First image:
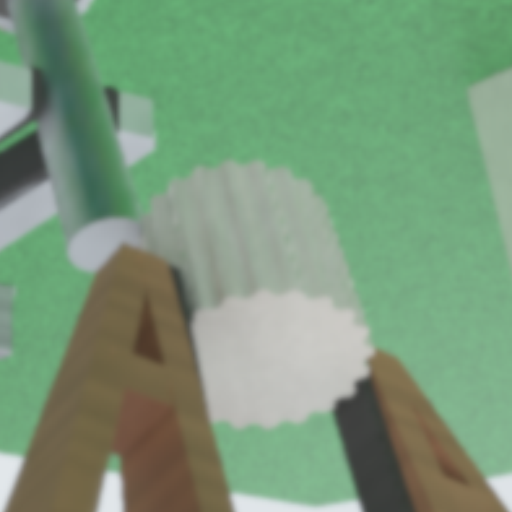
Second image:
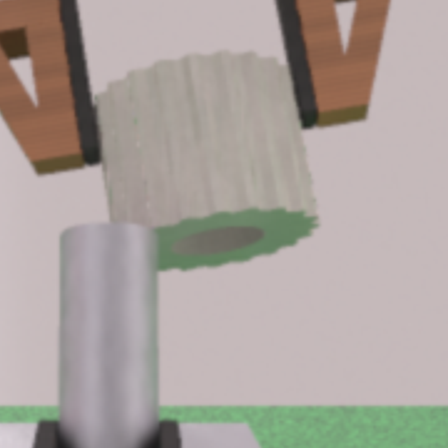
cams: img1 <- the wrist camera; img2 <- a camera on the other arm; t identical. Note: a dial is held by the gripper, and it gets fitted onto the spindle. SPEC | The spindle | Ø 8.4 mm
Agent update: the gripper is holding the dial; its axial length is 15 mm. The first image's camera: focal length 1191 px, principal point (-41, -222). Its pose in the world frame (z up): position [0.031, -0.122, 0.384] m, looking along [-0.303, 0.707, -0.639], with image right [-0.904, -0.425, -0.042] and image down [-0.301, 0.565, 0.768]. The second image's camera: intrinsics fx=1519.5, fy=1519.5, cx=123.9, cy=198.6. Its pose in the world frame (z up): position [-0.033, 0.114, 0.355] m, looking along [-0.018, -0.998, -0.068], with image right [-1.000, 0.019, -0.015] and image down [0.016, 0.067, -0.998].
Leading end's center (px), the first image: (232, 229)
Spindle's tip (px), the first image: (108, 245)
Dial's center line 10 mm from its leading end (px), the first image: (254, 315)
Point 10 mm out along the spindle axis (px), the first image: (134, 336)
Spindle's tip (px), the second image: (109, 235)
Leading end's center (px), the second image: (217, 241)
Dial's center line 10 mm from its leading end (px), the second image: (200, 139)
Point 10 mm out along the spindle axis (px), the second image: (109, 126)
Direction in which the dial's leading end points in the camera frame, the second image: [0.15, 0.94, -0.30]
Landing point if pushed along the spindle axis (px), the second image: (218, 257)
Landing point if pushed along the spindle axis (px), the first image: (227, 216)

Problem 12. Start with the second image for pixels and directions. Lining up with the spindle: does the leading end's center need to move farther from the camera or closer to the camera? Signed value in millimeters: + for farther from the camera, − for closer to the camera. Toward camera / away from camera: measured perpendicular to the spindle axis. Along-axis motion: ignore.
-7.7

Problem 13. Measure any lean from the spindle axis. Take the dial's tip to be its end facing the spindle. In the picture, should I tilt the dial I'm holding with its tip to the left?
Yes

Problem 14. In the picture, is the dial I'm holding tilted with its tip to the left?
No

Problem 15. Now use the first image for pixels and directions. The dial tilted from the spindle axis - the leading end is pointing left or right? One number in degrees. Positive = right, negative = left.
6
